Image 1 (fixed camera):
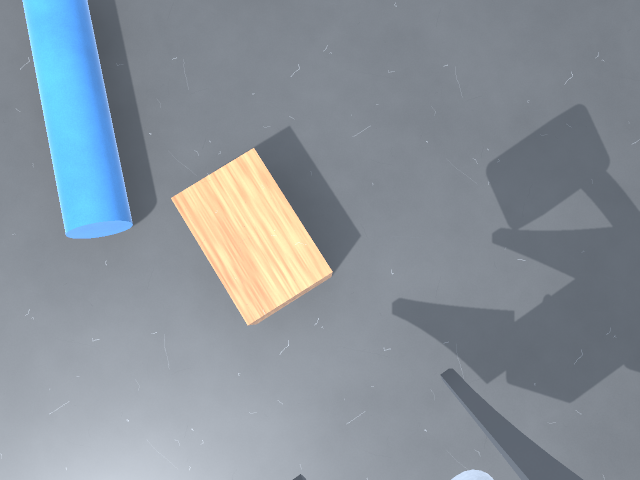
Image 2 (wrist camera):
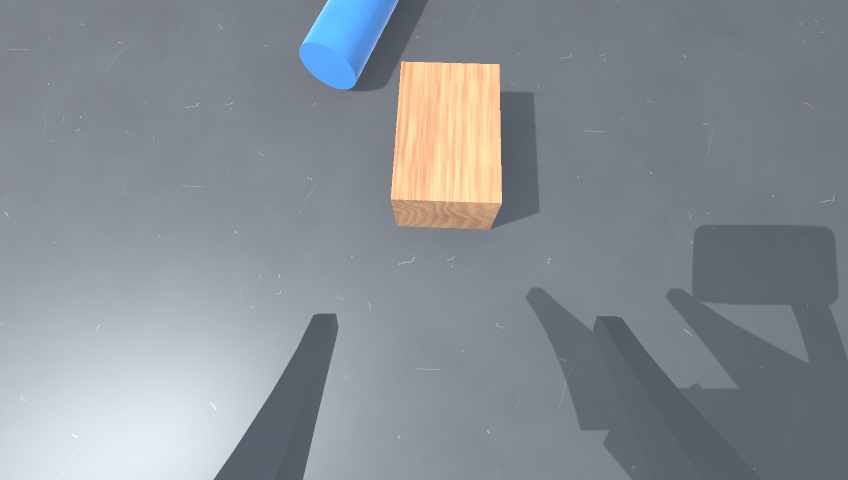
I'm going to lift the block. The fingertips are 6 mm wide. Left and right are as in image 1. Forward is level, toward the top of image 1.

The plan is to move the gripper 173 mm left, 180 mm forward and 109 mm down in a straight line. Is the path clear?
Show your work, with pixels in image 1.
Path of the gripper's tip: [373, 426] to [95, 112]
Height above the table: 116 mm to 8 mm
After 193 mm, a finger hits the rod at [97, 217].
Answer: No
